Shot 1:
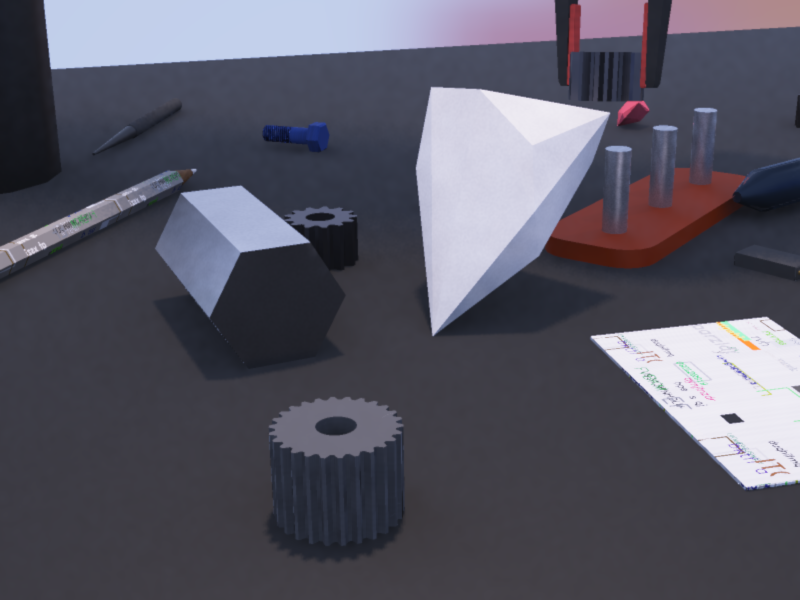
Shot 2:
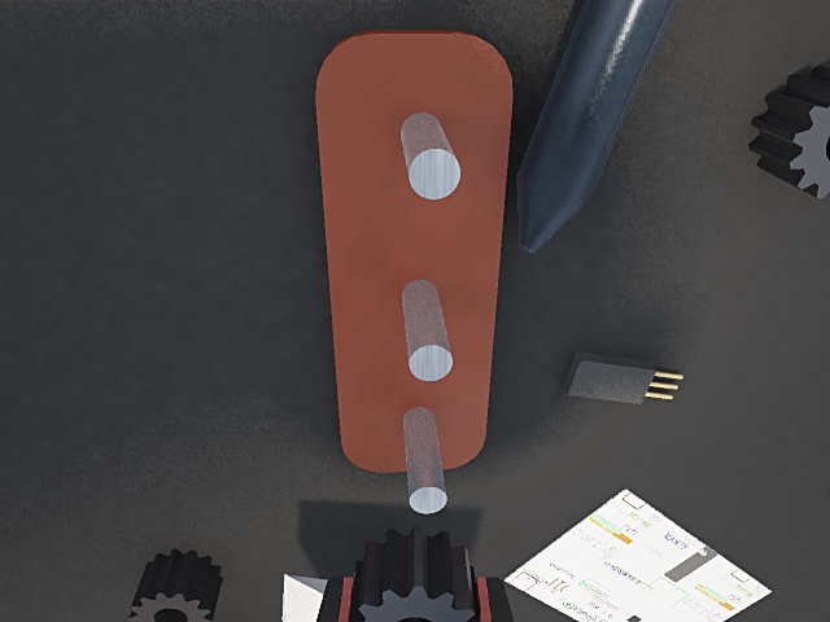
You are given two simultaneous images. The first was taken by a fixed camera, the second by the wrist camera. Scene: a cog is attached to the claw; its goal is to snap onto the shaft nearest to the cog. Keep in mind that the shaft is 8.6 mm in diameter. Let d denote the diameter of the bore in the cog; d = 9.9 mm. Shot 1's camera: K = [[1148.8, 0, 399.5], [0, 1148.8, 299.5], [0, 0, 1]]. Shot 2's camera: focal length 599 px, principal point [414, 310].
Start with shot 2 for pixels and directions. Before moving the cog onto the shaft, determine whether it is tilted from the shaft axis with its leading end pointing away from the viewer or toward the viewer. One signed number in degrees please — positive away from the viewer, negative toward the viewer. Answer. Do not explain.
8.4
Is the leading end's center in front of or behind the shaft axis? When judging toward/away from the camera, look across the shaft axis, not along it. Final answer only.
behind
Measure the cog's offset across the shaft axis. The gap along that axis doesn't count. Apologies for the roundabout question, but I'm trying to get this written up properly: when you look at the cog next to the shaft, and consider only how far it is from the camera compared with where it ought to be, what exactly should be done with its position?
Move it closer to the camera
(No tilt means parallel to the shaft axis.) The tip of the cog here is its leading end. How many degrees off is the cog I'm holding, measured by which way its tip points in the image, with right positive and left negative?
3.3°
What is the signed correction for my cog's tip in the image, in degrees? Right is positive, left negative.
-3.3°
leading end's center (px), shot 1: [605, 100]
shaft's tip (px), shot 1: [618, 148]
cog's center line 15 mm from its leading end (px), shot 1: [607, 53]
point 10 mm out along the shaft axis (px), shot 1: [620, 119]
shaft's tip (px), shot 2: [428, 500]
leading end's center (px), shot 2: [414, 572]
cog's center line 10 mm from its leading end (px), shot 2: [414, 612]
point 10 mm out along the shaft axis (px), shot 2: [432, 536]
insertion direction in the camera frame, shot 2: [-0.07, -0.49, 0.87]
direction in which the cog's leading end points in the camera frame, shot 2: [0.00, -0.37, 0.93]
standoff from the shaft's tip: 16.3 mm
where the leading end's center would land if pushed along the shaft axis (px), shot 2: [409, 510]
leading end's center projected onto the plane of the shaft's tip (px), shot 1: [603, 149]
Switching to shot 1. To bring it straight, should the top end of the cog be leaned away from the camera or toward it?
Lean it 9.0 degrees toward the camera.
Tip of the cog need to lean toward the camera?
No
